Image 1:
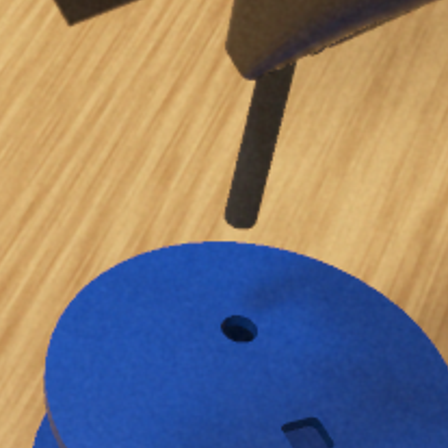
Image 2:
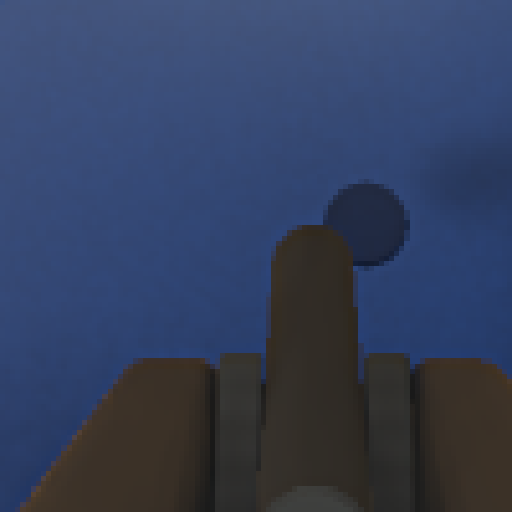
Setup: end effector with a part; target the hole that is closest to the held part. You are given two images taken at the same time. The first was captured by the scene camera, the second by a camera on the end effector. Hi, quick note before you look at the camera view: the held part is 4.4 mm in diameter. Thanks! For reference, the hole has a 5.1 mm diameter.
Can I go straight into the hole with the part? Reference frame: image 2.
No. Shift the part 3 mm right and 2 mm toward the bottom of the picture. Then slide it straight in.
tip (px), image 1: (239, 219)
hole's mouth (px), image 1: (239, 329)
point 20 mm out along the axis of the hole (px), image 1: (264, 225)
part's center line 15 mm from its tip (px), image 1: (260, 134)
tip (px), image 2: (312, 264)
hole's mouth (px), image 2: (365, 225)
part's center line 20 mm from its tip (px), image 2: (313, 347)
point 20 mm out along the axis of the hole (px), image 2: (371, 289)
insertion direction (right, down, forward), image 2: [0.00, -0.06, 1.00]
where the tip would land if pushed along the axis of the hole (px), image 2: (312, 198)
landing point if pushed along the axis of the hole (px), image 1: (214, 330)
